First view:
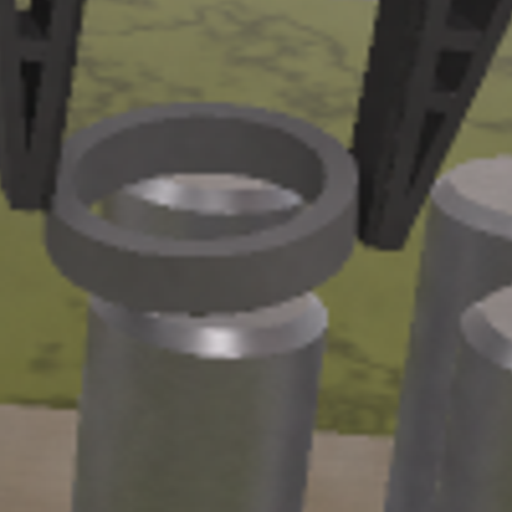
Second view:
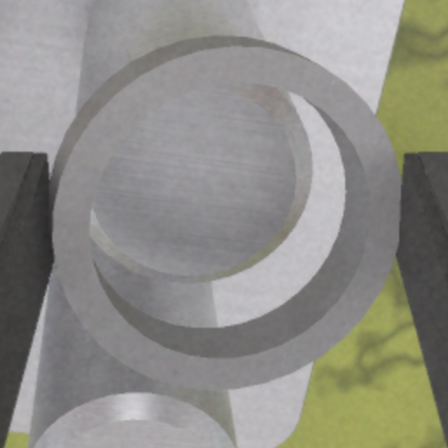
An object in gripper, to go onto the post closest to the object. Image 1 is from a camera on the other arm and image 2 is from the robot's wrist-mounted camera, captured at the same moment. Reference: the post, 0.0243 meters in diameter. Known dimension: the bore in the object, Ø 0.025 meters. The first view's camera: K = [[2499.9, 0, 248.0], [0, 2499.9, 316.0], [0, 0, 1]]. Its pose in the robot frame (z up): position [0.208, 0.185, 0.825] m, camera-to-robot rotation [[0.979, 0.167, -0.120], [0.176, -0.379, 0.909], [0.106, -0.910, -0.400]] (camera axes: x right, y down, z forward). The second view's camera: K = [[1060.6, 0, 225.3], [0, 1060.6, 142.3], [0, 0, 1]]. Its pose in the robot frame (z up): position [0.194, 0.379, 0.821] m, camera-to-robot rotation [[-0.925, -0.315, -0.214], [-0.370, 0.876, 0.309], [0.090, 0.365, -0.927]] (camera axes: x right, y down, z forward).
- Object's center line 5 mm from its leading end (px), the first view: (199, 190)
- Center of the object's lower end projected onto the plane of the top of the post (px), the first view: (194, 290)
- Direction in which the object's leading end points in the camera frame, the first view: [0.01, 0.84, 0.54]
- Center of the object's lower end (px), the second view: (217, 202)
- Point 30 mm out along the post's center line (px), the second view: (219, 351)
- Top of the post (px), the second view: (193, 183)
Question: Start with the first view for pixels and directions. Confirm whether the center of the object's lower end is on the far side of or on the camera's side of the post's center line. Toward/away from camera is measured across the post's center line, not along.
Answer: Camera's side
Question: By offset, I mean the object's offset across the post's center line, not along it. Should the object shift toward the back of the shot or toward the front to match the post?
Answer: Toward the back
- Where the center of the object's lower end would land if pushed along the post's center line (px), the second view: (212, 176)
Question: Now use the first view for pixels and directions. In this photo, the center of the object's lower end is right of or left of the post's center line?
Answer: Left
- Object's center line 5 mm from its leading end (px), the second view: (229, 218)
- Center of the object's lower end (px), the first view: (200, 234)
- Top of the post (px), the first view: (211, 287)
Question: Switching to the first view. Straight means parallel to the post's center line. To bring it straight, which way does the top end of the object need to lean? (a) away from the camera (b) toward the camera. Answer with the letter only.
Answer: a
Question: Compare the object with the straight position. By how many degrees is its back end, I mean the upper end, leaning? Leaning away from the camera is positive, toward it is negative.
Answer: -9°
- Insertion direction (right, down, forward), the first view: [-0.11, 0.91, 0.40]
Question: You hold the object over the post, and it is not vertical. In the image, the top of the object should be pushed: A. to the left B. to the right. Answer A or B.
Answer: B
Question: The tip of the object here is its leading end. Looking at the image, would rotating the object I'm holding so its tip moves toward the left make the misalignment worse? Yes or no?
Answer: No
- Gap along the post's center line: 6.1 mm
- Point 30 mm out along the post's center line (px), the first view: (242, 2)
